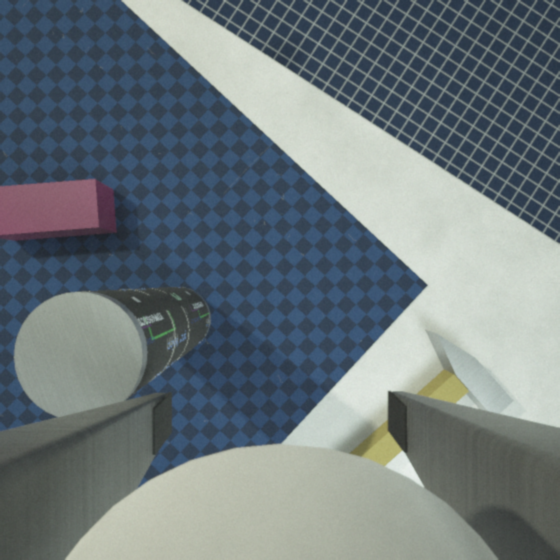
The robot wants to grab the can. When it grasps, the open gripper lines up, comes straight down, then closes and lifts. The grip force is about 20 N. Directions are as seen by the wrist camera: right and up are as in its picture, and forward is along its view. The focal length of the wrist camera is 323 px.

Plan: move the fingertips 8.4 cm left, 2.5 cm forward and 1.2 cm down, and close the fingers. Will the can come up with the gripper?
No
